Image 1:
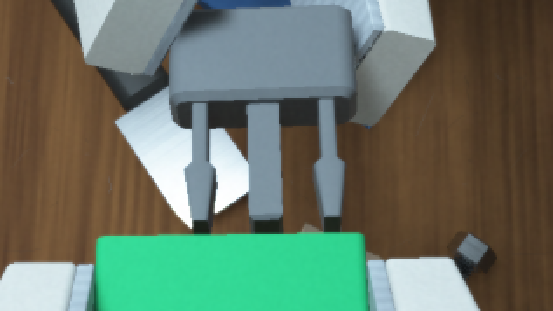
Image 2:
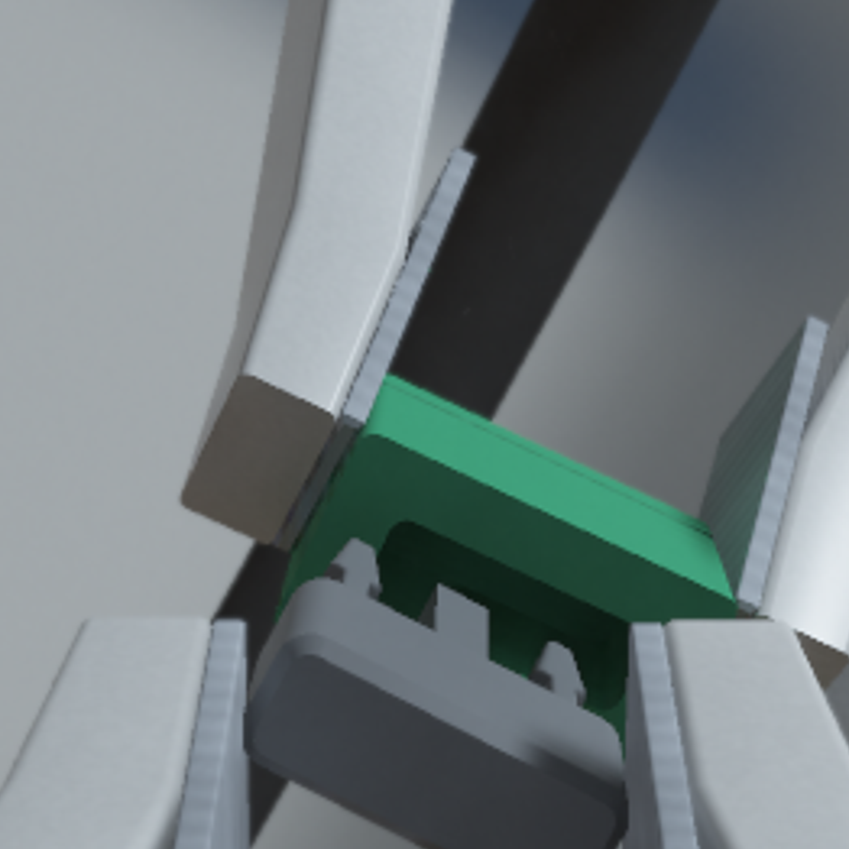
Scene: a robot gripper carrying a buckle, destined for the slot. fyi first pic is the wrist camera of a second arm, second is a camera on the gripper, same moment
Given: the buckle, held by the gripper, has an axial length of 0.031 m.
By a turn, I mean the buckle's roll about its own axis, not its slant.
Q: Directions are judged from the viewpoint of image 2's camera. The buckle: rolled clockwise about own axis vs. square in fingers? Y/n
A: Yes

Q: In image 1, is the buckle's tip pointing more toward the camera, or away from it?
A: Toward

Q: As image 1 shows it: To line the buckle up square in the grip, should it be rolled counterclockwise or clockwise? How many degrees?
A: Clockwise, 28°
